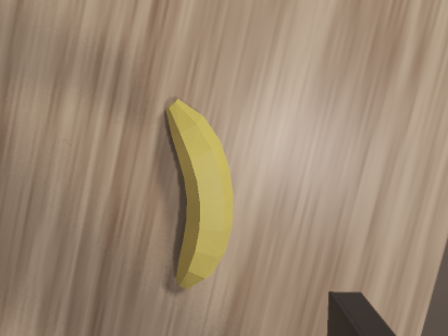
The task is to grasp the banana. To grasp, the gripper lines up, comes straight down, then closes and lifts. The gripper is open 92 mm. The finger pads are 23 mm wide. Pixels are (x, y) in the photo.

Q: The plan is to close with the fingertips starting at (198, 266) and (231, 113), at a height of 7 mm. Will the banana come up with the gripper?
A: No
